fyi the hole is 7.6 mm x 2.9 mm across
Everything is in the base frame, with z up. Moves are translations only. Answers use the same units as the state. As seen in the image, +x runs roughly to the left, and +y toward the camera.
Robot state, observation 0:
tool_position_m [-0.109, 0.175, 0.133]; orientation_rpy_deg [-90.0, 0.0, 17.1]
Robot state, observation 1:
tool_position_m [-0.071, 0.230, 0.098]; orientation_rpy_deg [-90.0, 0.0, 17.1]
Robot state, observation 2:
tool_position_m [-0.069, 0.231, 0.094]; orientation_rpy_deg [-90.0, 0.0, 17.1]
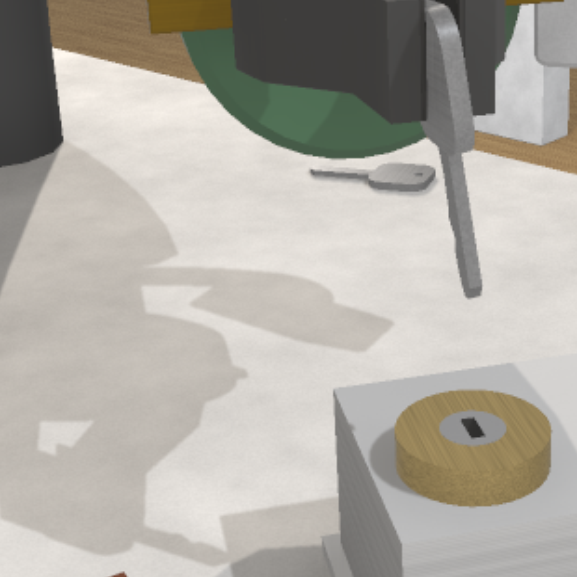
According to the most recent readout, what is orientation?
[-90.0, 0.0, 17.1]
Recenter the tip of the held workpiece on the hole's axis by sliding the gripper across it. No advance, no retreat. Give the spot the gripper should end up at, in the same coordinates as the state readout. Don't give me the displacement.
[-0.069, 0.231, 0.094]
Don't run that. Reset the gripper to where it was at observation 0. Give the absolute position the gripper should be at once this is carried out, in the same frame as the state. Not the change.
[-0.109, 0.175, 0.133]
